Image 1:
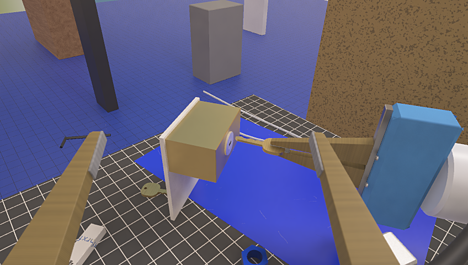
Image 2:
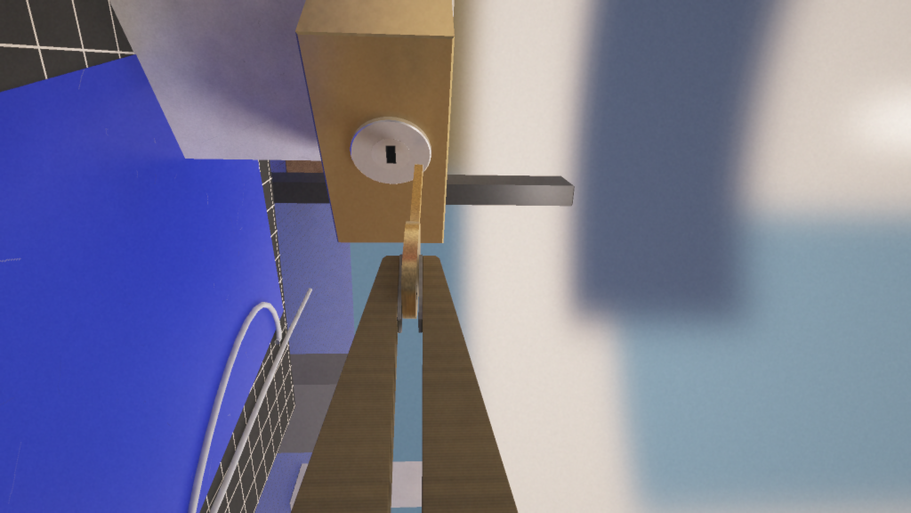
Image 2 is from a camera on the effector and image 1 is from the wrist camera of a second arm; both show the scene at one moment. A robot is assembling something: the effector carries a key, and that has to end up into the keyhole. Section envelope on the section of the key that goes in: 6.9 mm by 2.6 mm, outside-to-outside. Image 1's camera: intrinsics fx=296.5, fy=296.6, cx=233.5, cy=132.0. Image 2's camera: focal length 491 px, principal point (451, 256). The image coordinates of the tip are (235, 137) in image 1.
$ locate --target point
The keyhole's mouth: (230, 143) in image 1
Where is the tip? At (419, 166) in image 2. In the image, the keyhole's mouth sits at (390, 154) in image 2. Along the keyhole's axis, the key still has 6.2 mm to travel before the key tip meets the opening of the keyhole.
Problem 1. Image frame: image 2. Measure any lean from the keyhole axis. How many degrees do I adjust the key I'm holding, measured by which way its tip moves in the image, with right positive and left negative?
-2°
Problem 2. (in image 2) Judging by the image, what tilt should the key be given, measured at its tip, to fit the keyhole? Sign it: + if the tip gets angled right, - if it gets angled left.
-2°
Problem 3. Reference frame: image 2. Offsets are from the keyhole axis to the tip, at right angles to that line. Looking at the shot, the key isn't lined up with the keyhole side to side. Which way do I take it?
Left
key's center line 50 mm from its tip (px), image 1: (281, 148)
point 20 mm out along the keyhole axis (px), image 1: (247, 147)
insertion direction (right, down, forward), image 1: [-0.96, -0.19, 0.23]
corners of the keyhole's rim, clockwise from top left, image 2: (385, 145), (395, 145), (396, 163), (386, 163)
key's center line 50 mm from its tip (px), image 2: (409, 294)
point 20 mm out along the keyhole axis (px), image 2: (388, 196)
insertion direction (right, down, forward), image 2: [-0.03, -0.77, 0.63]
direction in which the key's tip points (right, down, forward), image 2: [0.01, -0.78, 0.63]
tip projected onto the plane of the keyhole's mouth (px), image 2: (419, 154)
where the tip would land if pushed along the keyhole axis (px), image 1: (230, 136)
